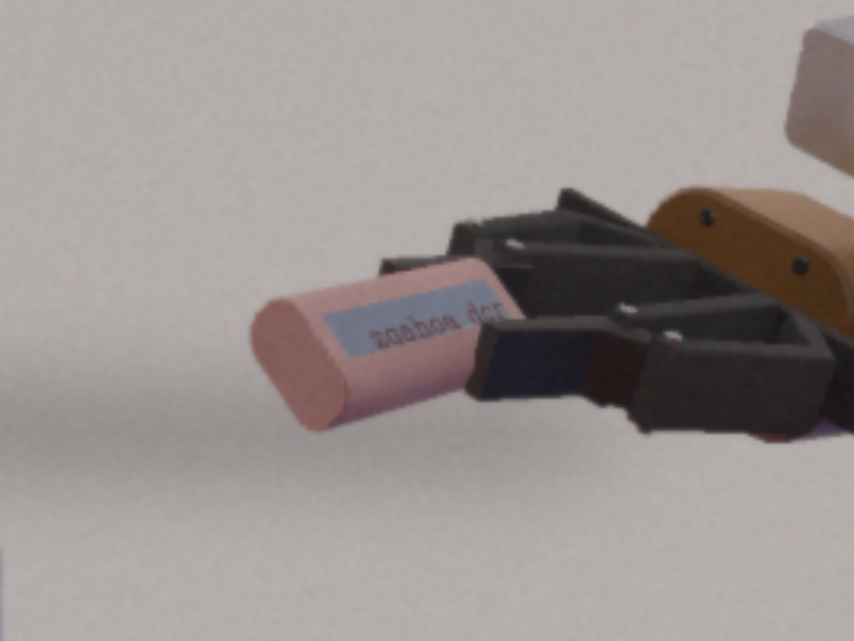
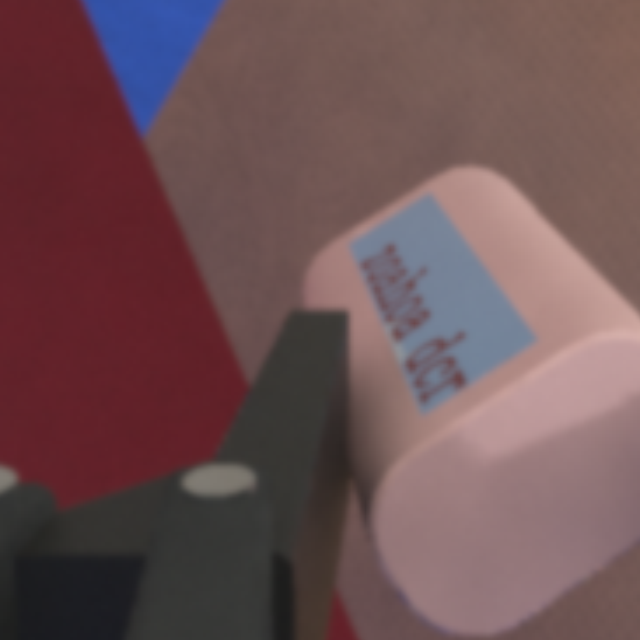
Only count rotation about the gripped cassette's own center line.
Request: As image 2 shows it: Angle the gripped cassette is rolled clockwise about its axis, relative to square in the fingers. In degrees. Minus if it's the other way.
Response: -31
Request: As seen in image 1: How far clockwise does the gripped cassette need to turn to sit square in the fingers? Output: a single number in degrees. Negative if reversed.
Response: -31
